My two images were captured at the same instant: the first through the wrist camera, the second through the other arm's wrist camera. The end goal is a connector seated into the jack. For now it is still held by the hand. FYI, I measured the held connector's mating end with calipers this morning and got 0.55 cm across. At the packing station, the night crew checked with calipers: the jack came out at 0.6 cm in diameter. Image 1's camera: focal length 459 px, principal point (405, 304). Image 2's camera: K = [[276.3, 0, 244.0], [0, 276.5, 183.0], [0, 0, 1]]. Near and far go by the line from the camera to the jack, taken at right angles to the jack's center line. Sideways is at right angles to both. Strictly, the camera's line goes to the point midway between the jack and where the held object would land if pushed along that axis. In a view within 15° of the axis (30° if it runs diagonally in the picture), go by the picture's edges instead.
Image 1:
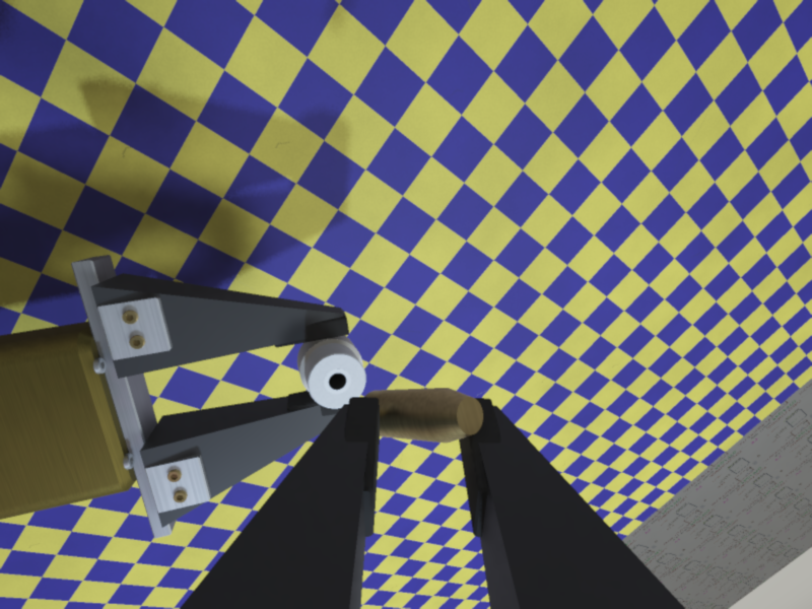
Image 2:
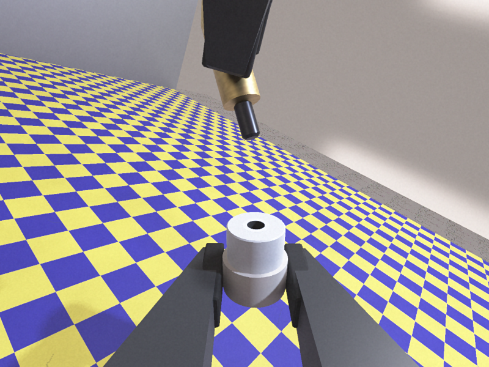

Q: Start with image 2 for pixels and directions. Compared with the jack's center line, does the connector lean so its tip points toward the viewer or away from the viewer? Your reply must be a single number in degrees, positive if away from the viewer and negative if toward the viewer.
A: -24
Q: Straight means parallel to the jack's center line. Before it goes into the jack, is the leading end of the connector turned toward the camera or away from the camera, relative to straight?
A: toward
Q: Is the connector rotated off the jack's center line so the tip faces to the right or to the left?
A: Right
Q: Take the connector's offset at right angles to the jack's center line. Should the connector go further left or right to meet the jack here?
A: right
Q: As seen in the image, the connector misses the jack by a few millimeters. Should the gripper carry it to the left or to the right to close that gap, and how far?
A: To the right, 2 mm
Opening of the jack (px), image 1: (337, 381)
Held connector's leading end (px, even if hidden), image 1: (354, 412)
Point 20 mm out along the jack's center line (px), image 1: (348, 405)
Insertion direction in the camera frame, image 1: [-0.30, -0.20, 0.93]
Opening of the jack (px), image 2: (255, 225)
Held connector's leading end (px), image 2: (251, 138)
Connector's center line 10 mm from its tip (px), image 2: (242, 106)
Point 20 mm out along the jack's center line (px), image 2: (257, 166)
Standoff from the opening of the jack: 29 mm
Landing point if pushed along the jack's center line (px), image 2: (250, 224)
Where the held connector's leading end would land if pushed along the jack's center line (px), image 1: (337, 376)
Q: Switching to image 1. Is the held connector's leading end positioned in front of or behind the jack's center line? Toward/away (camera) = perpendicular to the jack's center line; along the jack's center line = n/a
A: In front
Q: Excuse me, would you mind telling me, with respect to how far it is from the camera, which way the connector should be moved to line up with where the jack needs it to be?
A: Farther from the camera
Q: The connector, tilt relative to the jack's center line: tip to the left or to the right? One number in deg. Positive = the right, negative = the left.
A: -27
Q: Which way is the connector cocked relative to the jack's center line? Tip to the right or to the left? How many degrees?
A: 27° left
